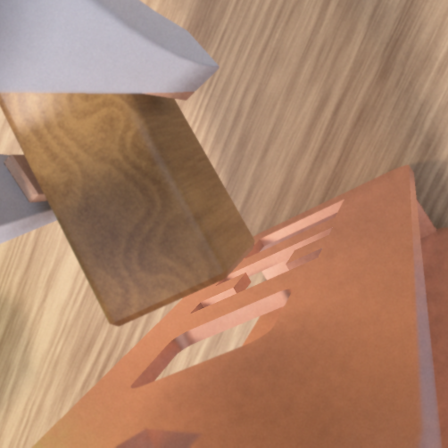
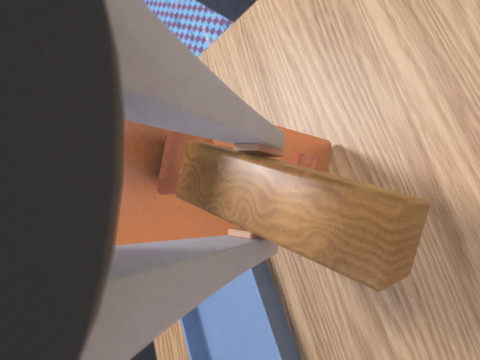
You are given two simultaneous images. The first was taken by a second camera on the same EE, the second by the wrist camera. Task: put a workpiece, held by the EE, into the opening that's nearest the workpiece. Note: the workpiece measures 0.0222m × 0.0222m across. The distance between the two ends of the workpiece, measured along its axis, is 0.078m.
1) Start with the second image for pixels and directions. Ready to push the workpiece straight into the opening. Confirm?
Yes. It's lined up and straight, so slide it straight in.
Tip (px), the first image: (187, 286)
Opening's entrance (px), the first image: (214, 336)
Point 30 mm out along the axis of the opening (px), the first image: (126, 172)
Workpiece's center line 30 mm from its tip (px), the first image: (103, 128)
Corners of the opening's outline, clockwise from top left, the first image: (174, 336), (295, 284), (268, 335), (123, 393)
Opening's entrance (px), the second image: (187, 165)
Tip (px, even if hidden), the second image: (201, 170)
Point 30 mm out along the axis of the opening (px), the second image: (239, 184)
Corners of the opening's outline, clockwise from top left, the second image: (167, 130), (215, 139), (204, 195), (155, 194)
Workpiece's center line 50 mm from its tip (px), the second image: (310, 209)
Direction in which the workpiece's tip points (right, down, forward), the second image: [-0.72, -0.24, 0.65]
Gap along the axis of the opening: 8.8 mm
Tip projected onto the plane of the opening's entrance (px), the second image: (187, 165)
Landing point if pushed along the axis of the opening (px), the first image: (214, 335)
